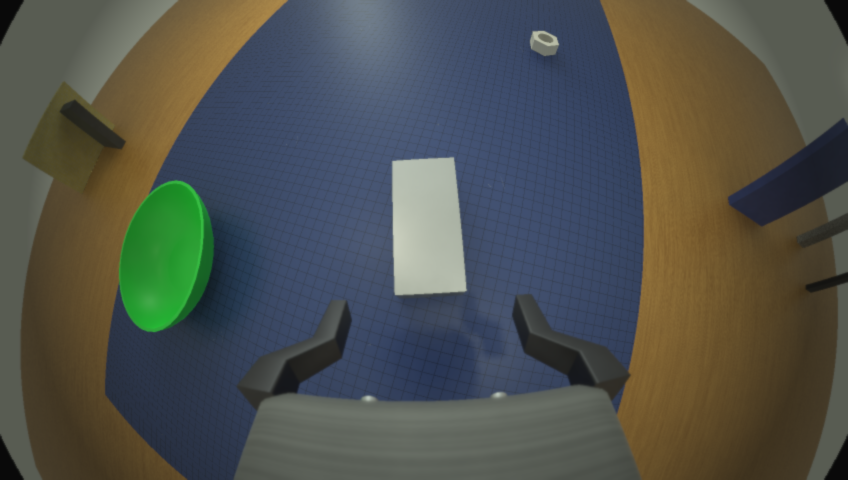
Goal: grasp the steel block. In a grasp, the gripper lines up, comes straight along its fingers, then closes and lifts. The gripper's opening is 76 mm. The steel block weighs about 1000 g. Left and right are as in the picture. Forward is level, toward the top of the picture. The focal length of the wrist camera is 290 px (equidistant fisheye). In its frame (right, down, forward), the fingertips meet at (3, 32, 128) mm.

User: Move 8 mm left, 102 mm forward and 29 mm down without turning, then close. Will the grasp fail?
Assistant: Yes
